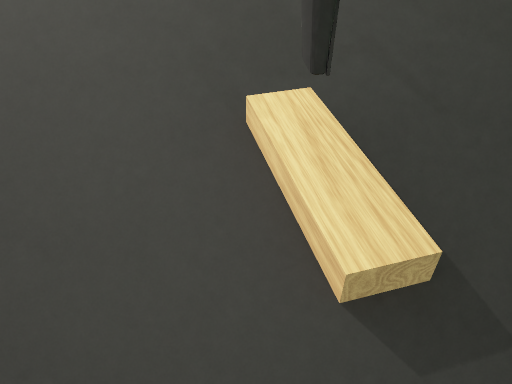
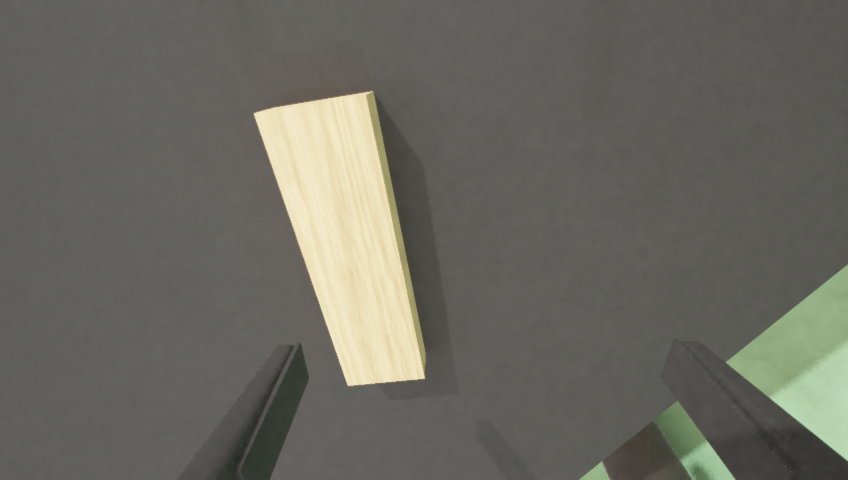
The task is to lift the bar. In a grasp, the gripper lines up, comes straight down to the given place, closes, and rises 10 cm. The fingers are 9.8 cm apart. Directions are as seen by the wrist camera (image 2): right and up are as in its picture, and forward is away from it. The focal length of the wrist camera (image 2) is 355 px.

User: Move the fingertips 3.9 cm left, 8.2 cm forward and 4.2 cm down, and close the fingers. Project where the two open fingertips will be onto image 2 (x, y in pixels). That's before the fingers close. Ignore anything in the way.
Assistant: (282, 388) and (475, 387)

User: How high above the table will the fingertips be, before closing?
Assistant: 0.5 cm

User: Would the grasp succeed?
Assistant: No
